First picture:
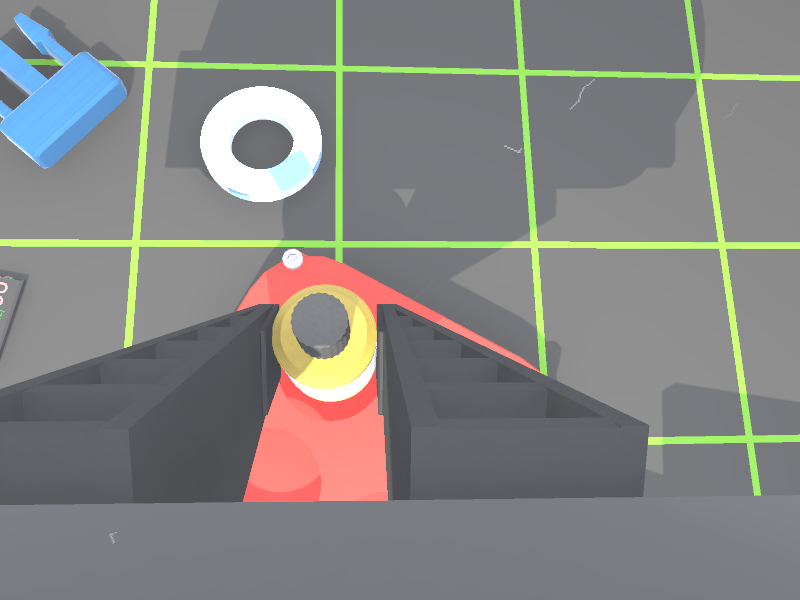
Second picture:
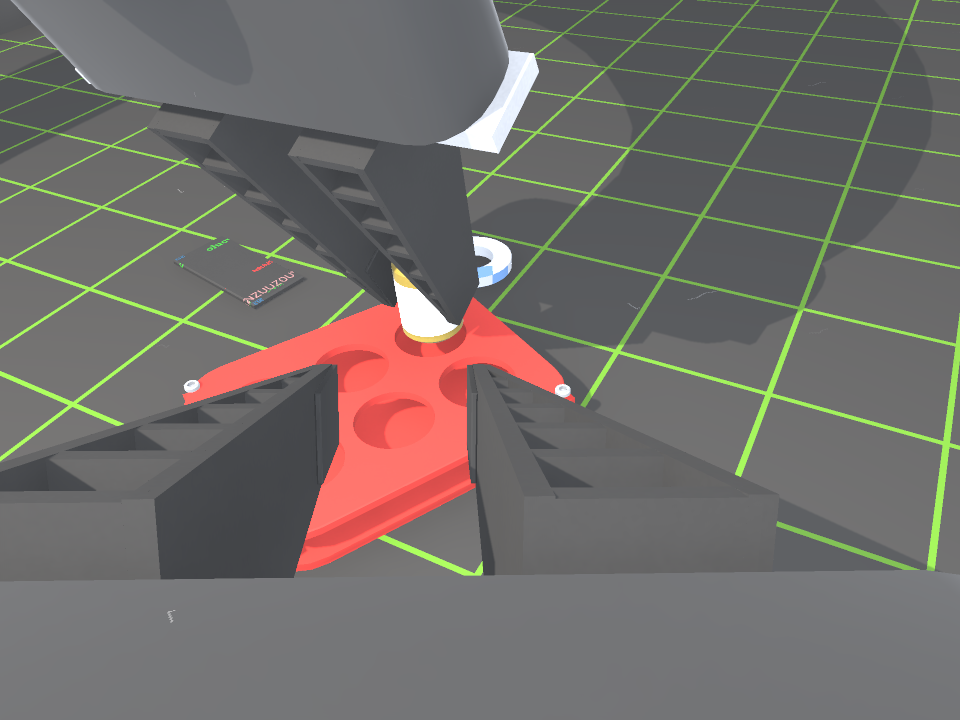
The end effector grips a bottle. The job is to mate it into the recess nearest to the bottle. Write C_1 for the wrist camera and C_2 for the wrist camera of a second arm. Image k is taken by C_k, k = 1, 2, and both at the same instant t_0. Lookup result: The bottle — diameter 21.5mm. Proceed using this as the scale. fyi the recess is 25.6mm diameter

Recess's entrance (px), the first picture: (331, 367)
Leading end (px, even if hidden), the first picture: (332, 357)
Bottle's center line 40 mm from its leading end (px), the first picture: (320, 322)
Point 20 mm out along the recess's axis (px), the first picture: (329, 351)
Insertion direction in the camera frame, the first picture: [-0.07, 0.26, 0.96]
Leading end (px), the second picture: (433, 328)
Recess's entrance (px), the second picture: (430, 334)
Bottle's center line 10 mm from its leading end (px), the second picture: (430, 305)
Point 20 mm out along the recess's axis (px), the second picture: (425, 287)
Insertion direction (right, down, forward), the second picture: [0.05, 0.77, 0.64]
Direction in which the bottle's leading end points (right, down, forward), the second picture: [0.09, 0.77, 0.63]
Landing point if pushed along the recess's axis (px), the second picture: (434, 331)
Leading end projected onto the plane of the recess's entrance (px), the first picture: (332, 359)

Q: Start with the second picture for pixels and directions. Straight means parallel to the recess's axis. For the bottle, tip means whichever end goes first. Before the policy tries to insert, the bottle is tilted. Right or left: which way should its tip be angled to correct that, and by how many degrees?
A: Left, 2 degrees

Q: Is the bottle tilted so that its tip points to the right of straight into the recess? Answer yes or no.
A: yes

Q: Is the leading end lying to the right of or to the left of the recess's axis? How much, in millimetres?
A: Right, 1 mm

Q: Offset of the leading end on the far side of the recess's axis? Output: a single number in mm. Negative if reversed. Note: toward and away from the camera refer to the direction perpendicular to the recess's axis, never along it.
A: 2

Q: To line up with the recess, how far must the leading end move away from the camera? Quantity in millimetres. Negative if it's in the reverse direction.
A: -2

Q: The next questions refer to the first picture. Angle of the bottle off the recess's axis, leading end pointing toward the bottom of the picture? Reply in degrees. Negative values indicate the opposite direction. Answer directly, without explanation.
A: -1

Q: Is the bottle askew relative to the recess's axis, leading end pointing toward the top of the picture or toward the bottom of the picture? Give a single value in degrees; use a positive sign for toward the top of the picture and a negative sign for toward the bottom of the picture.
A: 1
